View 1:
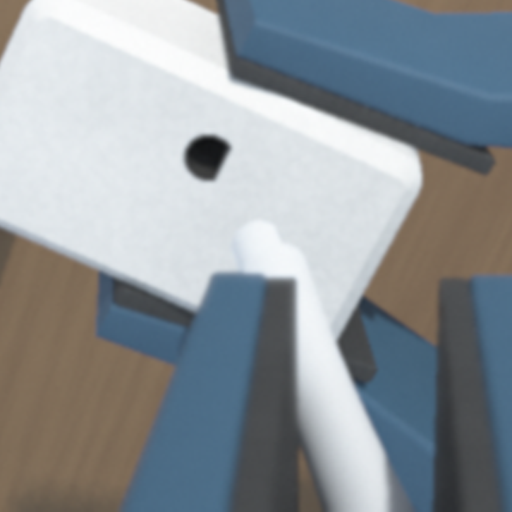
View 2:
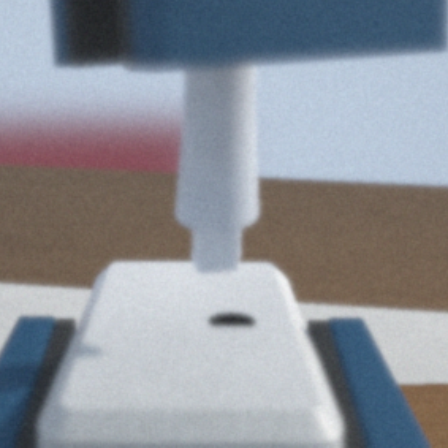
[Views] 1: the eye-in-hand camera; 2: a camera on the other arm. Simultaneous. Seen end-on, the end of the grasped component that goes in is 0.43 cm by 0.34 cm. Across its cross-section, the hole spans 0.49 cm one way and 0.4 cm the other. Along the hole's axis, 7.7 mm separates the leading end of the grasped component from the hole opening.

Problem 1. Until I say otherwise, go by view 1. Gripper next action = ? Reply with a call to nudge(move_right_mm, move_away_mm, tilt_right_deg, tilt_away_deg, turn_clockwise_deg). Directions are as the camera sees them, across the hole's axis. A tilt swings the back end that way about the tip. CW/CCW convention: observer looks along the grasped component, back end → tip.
nudge(-5.6, -3.3, -20, -5, 9)
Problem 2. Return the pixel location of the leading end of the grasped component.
(254, 241)
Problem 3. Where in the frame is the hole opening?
(209, 158)
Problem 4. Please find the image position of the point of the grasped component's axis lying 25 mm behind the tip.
(344, 457)
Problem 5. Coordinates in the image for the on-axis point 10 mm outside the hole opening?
(195, 205)
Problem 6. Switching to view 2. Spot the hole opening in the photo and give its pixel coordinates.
(231, 321)
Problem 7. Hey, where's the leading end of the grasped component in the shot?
(215, 264)
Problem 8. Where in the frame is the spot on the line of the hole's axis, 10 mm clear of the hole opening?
(232, 223)
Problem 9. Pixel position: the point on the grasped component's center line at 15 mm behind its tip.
(219, 119)
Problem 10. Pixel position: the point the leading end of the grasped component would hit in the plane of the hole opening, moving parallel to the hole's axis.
(215, 346)
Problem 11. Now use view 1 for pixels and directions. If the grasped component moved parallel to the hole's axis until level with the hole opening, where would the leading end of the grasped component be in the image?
(260, 202)
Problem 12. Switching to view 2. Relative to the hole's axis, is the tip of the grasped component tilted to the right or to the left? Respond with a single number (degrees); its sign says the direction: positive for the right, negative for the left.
-1
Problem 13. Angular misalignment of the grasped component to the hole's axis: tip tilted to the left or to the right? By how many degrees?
left, 1°
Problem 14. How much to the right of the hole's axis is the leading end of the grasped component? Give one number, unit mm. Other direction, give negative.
-1.6
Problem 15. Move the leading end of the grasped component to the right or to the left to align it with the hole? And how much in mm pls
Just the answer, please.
right, 1.6 mm
